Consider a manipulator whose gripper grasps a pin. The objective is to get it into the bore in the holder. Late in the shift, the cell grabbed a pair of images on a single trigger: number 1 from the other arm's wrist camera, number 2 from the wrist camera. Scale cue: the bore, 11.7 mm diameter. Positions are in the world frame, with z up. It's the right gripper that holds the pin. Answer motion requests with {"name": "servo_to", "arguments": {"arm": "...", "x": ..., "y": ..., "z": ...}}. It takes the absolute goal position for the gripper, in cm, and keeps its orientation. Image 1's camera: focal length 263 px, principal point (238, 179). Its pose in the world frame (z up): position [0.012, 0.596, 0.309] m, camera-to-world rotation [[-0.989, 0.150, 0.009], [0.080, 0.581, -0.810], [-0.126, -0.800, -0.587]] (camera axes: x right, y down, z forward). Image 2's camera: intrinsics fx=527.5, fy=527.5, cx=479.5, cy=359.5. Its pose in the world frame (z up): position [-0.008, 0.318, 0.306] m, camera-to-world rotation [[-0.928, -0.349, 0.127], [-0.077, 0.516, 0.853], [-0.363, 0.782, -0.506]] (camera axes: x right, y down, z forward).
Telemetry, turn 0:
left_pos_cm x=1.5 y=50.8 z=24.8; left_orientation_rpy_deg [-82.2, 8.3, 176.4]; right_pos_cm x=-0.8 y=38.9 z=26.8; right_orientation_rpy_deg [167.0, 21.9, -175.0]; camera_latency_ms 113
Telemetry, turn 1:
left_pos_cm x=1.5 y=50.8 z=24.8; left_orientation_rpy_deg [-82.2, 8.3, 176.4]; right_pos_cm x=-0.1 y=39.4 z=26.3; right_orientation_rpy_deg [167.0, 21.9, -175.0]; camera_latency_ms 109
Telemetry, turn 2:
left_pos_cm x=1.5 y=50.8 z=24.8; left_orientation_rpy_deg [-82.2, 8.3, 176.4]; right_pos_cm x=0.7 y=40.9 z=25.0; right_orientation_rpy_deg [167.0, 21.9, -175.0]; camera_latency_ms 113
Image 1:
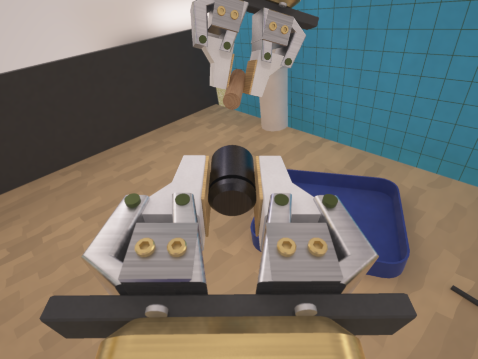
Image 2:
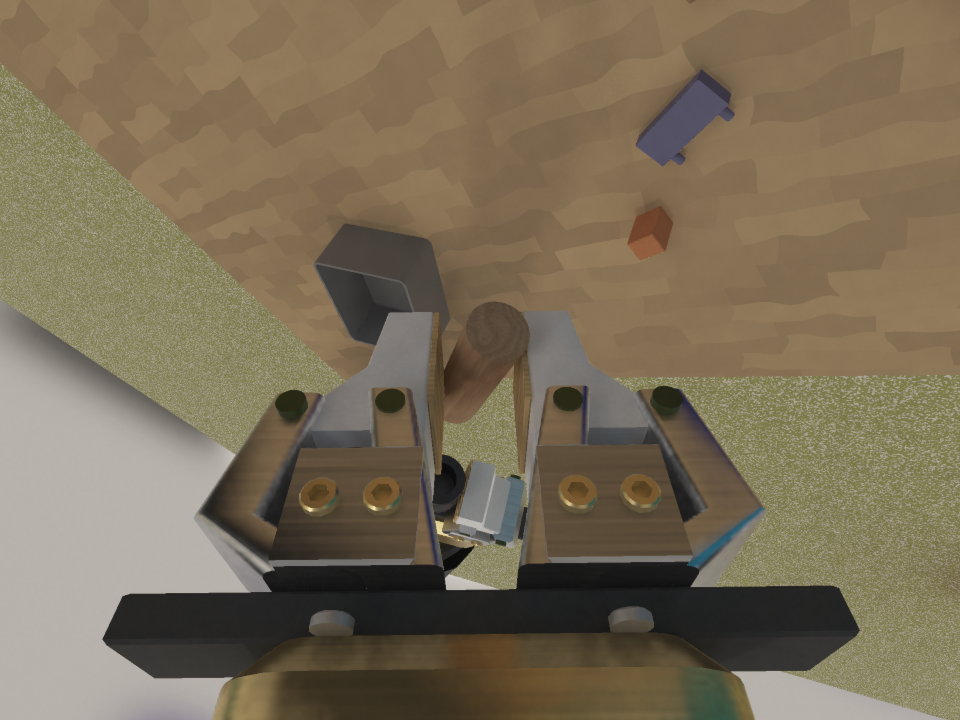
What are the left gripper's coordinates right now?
x=1.5 y=50.8 z=24.8
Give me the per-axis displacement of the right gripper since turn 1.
x=0.8 y=1.5 z=-1.3
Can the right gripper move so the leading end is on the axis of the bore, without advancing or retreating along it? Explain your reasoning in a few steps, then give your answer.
Now at x=0.7 y=40.9 z=25.0
Move by x=-0.2 y=0.1 z=0.7
x: 0.7 - 0.2 = 0.5
y: 40.9 + 0.1 = 41.0
z: 25.0 + 0.7 = 25.7
Final answer: {"name": "servo_to", "arguments": {"arm": "right", "x": 0.5, "y": 41.0, "z": 25.7}}
